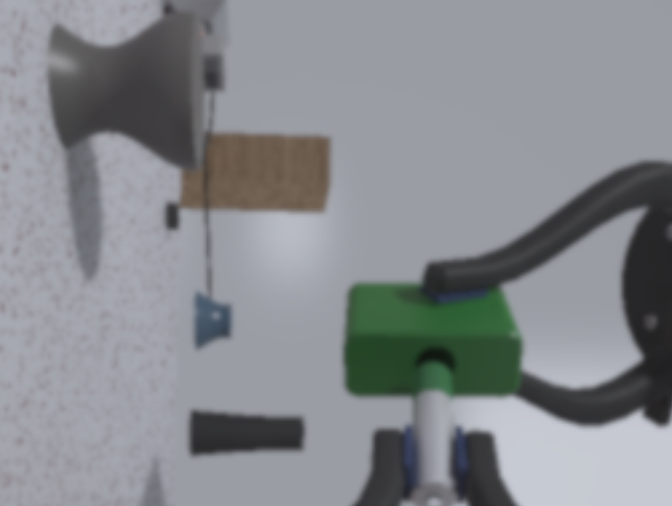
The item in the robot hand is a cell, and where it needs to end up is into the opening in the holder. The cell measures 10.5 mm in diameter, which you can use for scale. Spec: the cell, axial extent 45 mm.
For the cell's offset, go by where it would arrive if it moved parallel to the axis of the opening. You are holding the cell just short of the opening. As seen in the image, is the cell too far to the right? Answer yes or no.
No
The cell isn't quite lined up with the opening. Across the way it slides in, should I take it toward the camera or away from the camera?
toward
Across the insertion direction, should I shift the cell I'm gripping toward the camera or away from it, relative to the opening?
I should shift it toward the camera.
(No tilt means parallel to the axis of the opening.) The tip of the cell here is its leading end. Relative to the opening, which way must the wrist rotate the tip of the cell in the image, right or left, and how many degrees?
Left, 4.2 degrees
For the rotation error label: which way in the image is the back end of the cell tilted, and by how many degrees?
Left, 4.2°
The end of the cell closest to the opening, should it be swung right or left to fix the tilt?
It should be swung left.
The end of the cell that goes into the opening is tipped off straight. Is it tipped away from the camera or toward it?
toward
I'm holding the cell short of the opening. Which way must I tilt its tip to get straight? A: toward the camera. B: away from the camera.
B
